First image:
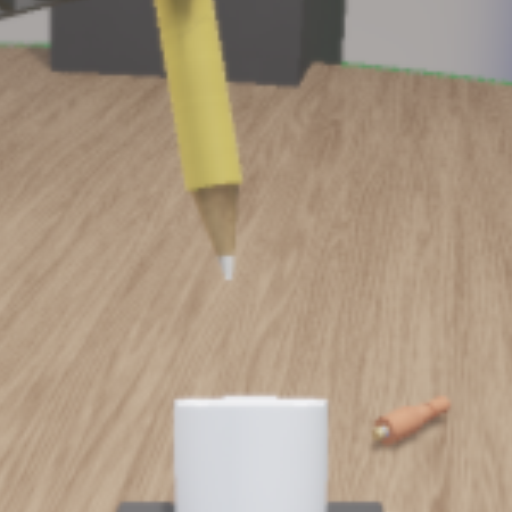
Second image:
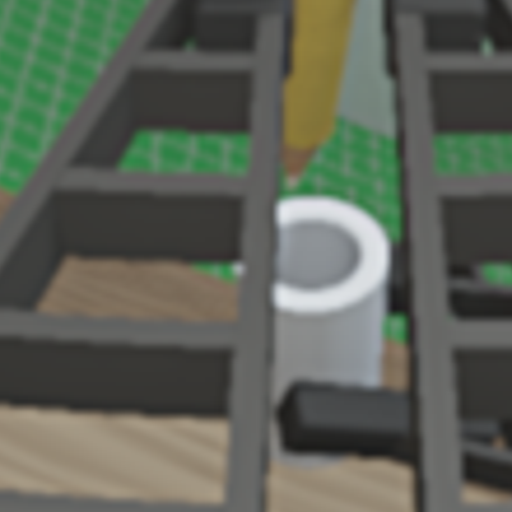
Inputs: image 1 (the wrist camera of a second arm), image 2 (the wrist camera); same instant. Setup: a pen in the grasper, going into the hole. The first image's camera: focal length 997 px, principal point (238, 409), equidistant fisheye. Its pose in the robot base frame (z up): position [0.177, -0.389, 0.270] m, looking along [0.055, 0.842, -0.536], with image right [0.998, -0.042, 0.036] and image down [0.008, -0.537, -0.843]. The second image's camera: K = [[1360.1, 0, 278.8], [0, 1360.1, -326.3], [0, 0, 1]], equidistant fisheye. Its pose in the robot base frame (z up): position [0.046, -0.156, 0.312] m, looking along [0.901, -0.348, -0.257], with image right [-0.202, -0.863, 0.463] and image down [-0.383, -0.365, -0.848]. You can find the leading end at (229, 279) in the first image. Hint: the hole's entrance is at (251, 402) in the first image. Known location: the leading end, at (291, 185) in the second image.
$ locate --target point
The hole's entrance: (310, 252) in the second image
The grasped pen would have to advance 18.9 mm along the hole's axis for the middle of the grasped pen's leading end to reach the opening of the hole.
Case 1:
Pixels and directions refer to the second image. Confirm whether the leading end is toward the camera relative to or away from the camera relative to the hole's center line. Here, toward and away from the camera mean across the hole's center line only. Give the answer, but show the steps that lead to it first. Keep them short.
The second image: leading end at (291, 185), hole at (310, 252)
The first image: leading end at (229, 279), hole at (251, 402)
Let g be the gap along the axis, d the offset away from the second image's camera, and s the offset to the right in the second image
s ≈ -2.8 mm
In the second image it looks 9.7 mm out along the axis: 0.67 g + 0.75 d + 0.01 s = 9.7
In the first image it looks 19.0 mm out along the axis: 1.0 g - 0.01 d - 0.05 s = 19.0
Solving: g = 18.8 mm, d = -3.8 mm
Answer: toward
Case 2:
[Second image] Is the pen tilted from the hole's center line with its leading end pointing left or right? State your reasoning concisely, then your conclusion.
Leading end at (291, 185)
30 mm back along its center line: (313, 47)
If it were straight, that would be at (290, 23)
The difference has a component of 22.9 px right
At about 7.81 px/mm, that's 22.9 / 7.81 = 2.9 mm
Its back end leans asin(2.9 / 30) = 6° that way, so its leading end points left
Answer: left
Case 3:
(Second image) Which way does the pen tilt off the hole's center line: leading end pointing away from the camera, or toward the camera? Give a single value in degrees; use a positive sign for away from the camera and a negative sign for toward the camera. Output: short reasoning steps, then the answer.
Leading end at (291, 185)
30 mm back along its center line: (313, 47)
If it were straight, that would be at (290, 23)
The difference has a component of 21.3 px toward the camera
At about 4.86 px/mm, that's 21.3 / 4.86 = 4.4 mm
Its back end leans asin(4.4 / 30) = 8° that way, so its leading end points away from the camera
Answer: 8
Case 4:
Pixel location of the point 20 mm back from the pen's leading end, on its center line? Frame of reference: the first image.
(209, 154)
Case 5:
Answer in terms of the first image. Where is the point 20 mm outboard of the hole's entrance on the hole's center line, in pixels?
(251, 271)
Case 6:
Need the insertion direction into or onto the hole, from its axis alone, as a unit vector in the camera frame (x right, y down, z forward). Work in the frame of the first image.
[0.00, 1.00, 0.06]
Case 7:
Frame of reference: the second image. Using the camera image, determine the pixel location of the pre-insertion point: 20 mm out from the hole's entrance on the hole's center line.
(311, 161)
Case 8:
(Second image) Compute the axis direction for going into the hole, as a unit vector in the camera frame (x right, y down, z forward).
[0.01, 0.91, 0.40]
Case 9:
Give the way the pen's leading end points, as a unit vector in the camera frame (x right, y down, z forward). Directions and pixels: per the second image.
[-0.09, 0.84, 0.53]
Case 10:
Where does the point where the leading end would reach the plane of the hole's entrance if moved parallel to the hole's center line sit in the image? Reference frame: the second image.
(292, 270)
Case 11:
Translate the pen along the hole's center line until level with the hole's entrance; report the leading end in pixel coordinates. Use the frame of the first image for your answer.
(229, 400)
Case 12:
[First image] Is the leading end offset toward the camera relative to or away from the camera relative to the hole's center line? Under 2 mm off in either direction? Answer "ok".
away
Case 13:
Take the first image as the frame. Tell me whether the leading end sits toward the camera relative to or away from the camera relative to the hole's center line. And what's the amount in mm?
away, 3.4 mm
